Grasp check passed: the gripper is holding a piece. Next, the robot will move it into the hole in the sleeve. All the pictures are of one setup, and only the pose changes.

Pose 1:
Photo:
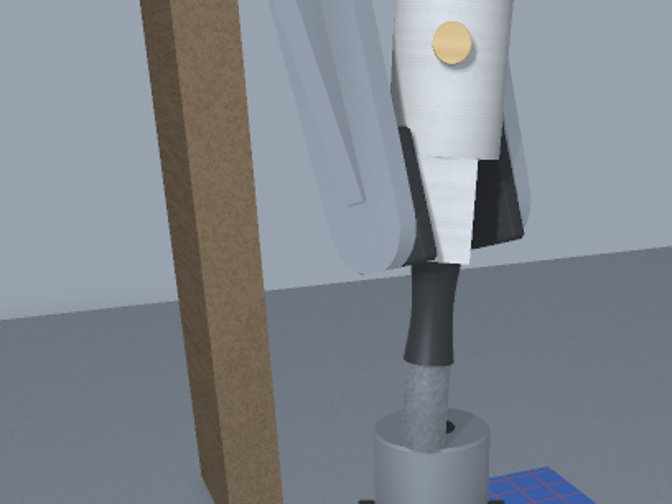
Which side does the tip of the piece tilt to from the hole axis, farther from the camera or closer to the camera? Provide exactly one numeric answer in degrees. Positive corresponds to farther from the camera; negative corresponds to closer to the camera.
-4

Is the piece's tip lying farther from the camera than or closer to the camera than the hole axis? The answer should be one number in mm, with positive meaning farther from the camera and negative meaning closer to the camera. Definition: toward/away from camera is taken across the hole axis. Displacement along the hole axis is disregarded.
-7.1

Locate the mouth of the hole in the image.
(431, 427)

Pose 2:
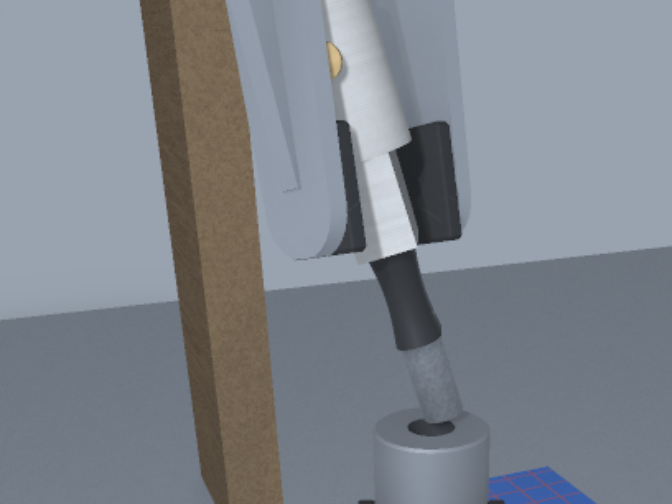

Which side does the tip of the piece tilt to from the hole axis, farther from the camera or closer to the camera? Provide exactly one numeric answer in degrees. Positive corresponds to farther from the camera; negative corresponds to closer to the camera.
1

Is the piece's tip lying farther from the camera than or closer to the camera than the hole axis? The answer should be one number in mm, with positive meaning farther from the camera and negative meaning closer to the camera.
2.5

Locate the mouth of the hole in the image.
(431, 427)
